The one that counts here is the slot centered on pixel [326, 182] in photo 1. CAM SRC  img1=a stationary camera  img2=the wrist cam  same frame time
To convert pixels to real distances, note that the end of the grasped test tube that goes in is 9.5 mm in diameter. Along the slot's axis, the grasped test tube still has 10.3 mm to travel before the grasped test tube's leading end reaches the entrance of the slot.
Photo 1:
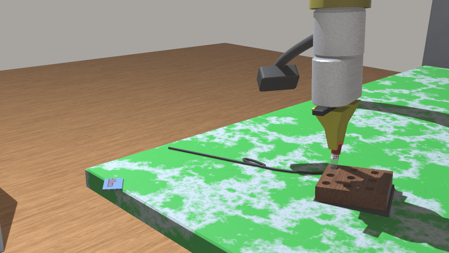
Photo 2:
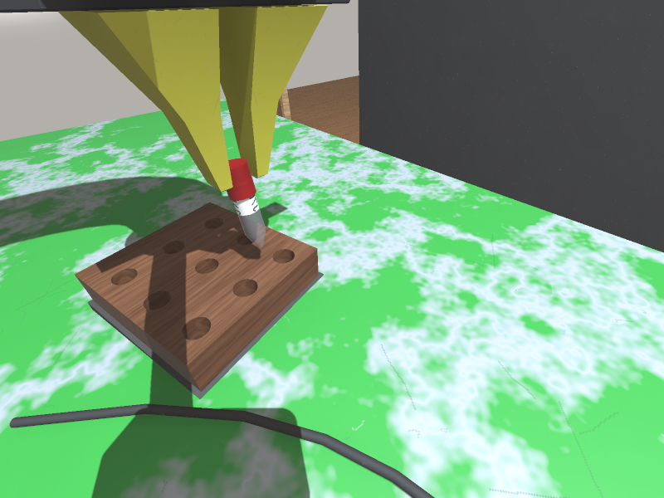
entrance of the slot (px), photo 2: (283, 256)
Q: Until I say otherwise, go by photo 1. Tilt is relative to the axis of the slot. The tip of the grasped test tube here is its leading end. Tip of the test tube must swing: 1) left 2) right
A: 2
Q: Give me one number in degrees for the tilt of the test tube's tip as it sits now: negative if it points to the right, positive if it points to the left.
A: +8°
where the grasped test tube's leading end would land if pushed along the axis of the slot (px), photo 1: (331, 180)
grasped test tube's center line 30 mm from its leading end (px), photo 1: (336, 150)
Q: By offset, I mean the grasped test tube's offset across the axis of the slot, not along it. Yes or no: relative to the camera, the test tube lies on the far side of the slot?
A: Yes
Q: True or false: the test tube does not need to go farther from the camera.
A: True
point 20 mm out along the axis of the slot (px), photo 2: (279, 222)
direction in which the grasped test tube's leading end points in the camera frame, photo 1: [-0.10, 0.94, 0.31]
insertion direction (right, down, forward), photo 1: [0.04, 0.96, 0.29]
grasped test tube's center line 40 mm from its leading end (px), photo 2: (232, 164)
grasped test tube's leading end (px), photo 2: (260, 246)
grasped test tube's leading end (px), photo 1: (331, 172)
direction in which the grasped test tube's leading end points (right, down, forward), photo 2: [0.14, 0.80, 0.59]
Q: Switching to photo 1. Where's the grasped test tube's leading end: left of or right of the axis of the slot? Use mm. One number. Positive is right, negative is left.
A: 6
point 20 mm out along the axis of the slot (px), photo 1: (326, 167)
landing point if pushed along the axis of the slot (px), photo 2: (263, 263)
